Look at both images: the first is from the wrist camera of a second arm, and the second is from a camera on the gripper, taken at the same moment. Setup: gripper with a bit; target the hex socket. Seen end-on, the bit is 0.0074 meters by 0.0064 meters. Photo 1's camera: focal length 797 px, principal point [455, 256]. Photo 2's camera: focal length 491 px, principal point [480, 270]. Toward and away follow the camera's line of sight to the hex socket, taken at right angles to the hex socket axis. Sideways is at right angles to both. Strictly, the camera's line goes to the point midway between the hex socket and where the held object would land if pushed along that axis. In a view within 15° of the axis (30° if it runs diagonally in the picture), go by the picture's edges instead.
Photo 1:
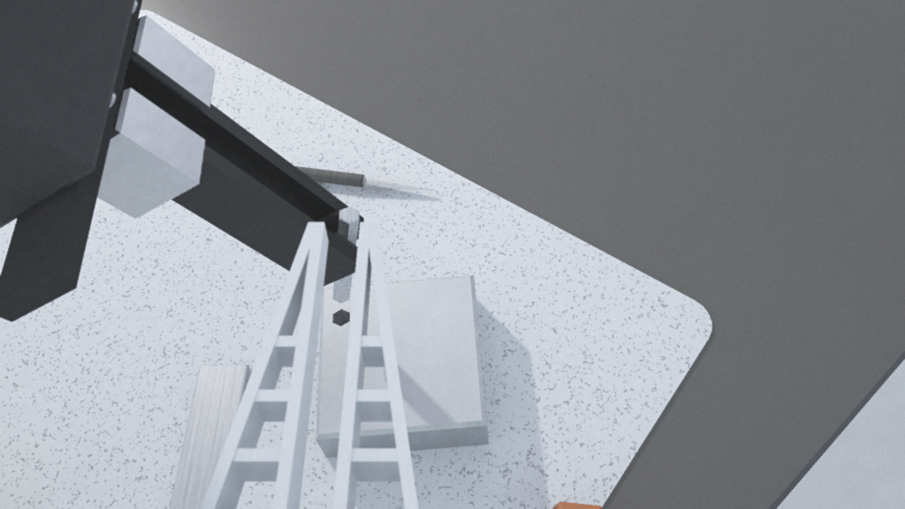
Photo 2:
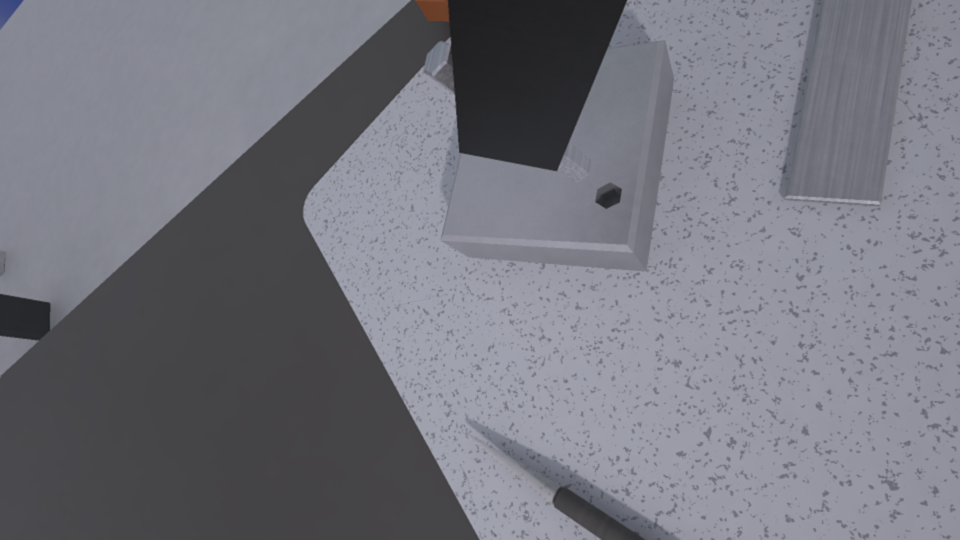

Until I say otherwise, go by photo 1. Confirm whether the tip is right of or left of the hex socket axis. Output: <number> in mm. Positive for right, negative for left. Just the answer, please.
+3

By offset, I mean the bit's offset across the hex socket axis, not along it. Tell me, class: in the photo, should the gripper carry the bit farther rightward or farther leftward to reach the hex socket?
It should carry it farther leftward.

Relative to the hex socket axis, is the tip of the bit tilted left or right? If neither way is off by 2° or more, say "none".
Left
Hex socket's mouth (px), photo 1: [341, 317]
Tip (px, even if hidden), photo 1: [341, 296]
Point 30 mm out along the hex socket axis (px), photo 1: [325, 277]
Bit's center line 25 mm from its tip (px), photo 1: [344, 258]
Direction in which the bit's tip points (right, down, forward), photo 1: [-0.17, 0.57, 0.80]
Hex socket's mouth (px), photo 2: [608, 195]
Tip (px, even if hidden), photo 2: [580, 169]
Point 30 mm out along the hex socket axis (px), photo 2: [575, 143]
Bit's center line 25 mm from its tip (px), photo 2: [520, 123]
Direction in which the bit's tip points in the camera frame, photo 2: [0.67, 0.26, 0.70]
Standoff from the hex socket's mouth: 17 mm
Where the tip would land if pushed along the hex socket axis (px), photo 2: [597, 195]
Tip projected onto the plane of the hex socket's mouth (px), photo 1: [348, 317]
